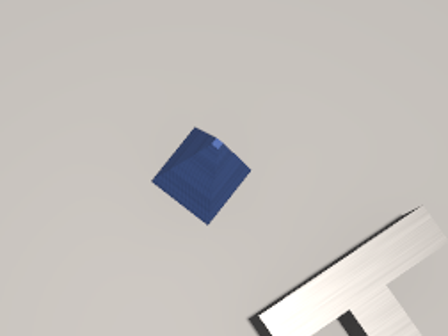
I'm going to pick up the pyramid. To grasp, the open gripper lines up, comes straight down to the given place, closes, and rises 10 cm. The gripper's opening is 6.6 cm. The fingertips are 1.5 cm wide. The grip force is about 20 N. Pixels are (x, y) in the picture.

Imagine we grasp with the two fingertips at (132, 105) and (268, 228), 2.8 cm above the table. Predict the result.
It's held firmly, and lifts cleanly.
